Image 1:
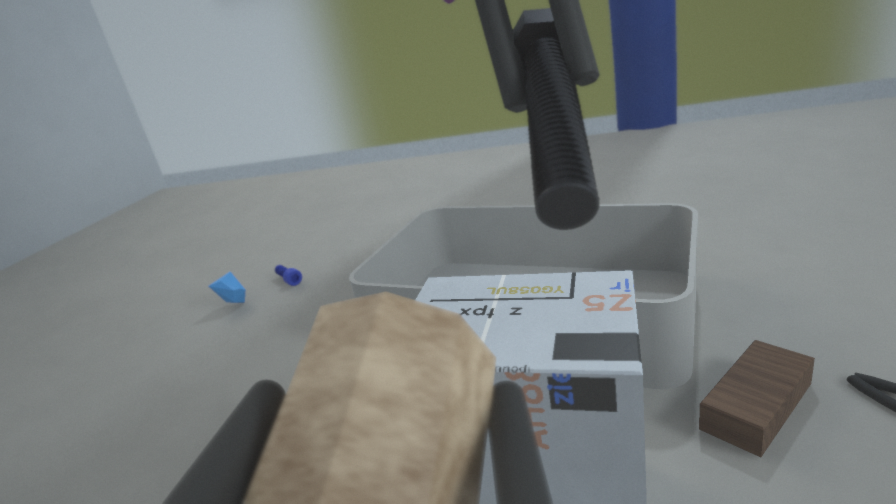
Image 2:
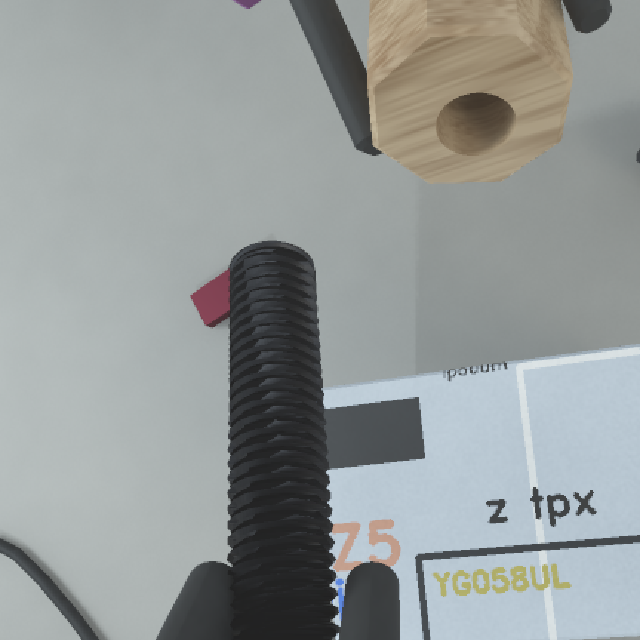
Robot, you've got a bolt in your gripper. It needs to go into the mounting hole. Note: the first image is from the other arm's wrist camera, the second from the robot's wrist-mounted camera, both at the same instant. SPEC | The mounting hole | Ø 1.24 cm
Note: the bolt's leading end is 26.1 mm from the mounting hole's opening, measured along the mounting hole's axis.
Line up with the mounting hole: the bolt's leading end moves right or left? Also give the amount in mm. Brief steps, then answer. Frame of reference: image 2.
Tip at (272, 267), mounting hole at (475, 125)
Gap along the axis ≈ 26.1 mm
Pushed straight in, it lands at (286, 133)
Its miss has a component of 189.3 px left
Scale that way ≈ 6.49 px/mm
Offset = 189.3 / 6.49 = 29.2 mm
Final answer: 29.2 mm right
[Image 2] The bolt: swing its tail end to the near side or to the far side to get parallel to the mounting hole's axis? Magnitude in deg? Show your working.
Tip at (272, 267)
30 mm back along its center line: (278, 464)
If it were straight, that would be at (251, 468)
The difference has a component of 2.8 px to the near side
At about 3.52 px/mm, that's 2.8 / 3.52 = 0.8 mm
Its tail end leans asin(0.8 / 30) = 2° that way, so its tip points to the far side
Final answer: 2° to the far side
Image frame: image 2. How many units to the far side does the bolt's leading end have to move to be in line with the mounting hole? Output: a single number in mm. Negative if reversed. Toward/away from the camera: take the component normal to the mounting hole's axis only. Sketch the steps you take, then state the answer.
Image 2: tip at (272, 267), mounting hole at (475, 125)
Image 1: tip at (567, 208), mounting hole at (403, 350)
Let g be the gap along the axis, d the offset away from image 2's camera, and s the offset to the right in image 2
s ≈ -29.1 mm
In image 2 it looks 15.9 mm out along the axis: 0.68 g + 0.73 d + 0.13 s = 15.9
In image 1 it looks 31.7 mm out along the axis: 0.88 g - 0.35 d - 0.33 s = 31.7
Solving: g = 26.1 mm, d = 2.6 mm
Final answer: -2.6
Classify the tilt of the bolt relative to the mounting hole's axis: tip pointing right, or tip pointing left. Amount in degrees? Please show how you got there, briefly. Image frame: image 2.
Tip at (272, 267)
30 mm back along its center line: (278, 464)
If it were straight, that would be at (251, 468)
The difference has a component of 27.6 px right
At about 8.48 px/mm, that's 27.6 / 8.48 = 3.3 mm
Its tail end leans asin(3.3 / 30) = 6° that way, so its tip points left
Final answer: 6° left
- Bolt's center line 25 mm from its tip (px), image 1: (556, 130)
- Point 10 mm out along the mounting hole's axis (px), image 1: (414, 304)
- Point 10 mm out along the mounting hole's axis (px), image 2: (479, 173)
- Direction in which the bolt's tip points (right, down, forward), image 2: [-0.11, -0.85, 0.52]
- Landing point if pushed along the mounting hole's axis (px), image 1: (564, 328)
